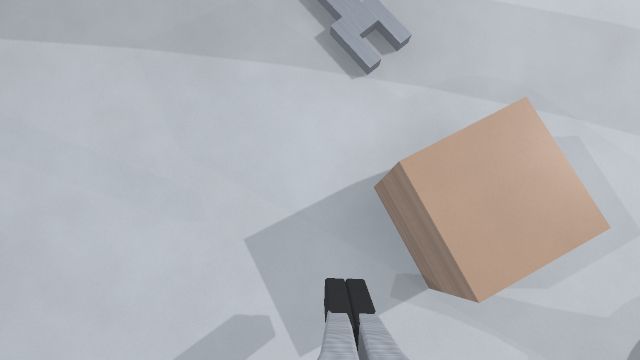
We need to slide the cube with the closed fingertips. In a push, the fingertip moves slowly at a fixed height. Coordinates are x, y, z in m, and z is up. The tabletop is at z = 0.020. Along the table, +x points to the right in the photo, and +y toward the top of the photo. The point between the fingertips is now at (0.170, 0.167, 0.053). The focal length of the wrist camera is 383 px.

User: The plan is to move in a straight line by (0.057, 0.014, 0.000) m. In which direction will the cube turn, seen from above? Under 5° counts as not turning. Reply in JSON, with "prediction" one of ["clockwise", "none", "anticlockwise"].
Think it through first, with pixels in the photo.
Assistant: The push goes from (344, 292) to (486, 255).
In the photo, it goes mostly right.
The center of mass is at (471, 204). Projected to the push's height, it's at (477, 202).
The push's line passes below the center of mass.
Pushing right, below the center of mass, turns it counterclockwise.
Answer: {"prediction": "anticlockwise"}

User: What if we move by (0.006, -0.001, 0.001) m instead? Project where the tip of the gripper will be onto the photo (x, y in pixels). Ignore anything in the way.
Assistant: (361, 295)
